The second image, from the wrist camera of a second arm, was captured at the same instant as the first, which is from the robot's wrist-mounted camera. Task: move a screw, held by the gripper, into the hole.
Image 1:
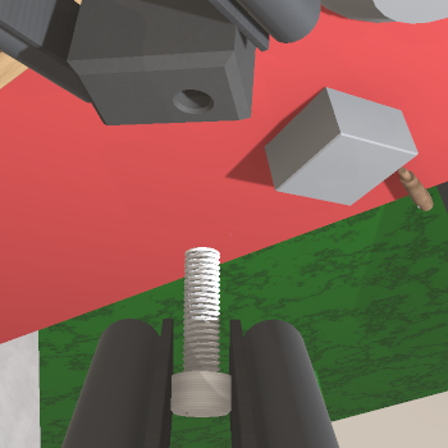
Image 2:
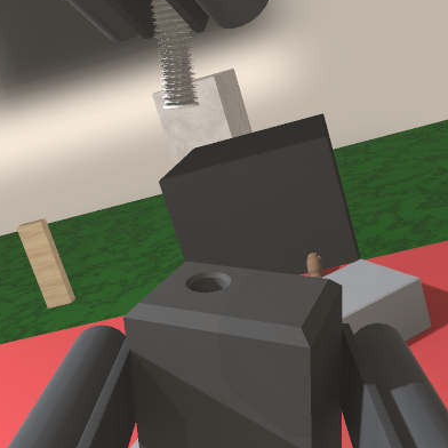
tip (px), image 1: (202, 252)
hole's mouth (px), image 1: (193, 102)
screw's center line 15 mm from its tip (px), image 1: (201, 343)
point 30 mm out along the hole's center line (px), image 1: (175, 250)
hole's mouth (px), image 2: (208, 281)
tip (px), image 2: (181, 107)
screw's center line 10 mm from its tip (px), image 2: (174, 43)
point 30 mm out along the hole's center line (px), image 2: (195, 106)
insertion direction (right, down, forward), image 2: [0.04, 0.95, 0.31]
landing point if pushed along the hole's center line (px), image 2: (194, 272)
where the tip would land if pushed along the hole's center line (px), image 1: (216, 109)
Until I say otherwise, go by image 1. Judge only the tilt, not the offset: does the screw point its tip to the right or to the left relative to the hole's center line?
left
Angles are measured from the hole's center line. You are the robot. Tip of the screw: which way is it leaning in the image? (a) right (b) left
b
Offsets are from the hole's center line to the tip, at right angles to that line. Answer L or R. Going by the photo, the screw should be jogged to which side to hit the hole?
L
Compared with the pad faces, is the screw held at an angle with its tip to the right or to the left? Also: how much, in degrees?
0.0°
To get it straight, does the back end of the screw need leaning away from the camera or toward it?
Toward the camera
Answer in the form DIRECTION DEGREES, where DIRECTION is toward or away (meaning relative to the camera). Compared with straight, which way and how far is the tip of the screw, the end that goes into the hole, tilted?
toward 2.3
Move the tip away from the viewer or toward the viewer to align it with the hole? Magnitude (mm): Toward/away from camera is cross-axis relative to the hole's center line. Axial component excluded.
toward, 2 mm
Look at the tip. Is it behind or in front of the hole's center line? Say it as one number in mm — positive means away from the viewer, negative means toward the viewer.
2
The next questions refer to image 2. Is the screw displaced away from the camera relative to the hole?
Yes
